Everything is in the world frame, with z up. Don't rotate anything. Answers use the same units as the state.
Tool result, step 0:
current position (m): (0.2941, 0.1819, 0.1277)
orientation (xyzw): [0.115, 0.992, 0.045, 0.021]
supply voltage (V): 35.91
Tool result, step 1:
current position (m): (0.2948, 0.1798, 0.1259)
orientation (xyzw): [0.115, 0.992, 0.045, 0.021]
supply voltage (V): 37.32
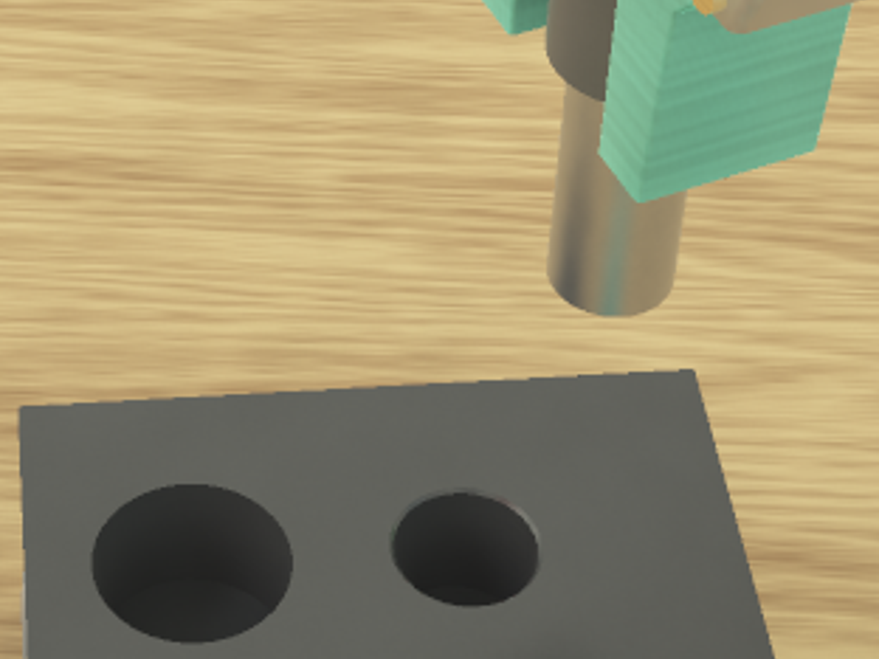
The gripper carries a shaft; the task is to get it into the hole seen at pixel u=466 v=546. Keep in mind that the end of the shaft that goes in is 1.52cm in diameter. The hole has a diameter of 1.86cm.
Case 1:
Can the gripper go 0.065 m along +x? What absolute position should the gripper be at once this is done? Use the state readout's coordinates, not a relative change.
(0.3598, 0.1798, 0.1259)
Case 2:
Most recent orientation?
[0.115, 0.992, 0.045, 0.021]
